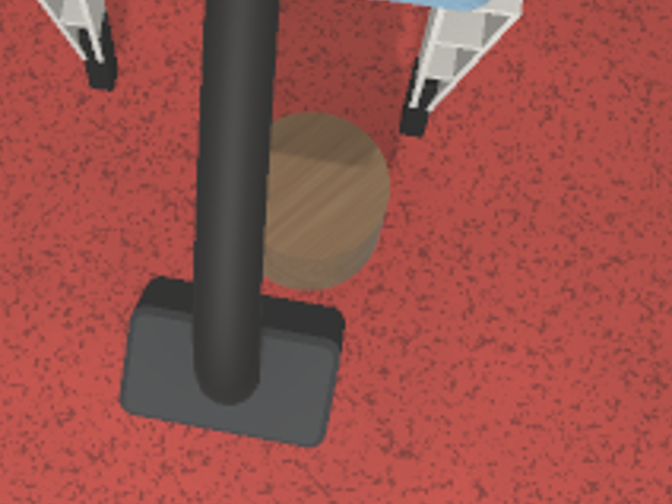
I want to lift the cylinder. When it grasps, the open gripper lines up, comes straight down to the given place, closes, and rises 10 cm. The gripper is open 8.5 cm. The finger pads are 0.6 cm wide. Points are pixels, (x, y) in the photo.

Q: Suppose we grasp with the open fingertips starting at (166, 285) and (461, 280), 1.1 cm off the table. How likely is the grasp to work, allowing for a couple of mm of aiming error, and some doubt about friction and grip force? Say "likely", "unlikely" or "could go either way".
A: unlikely
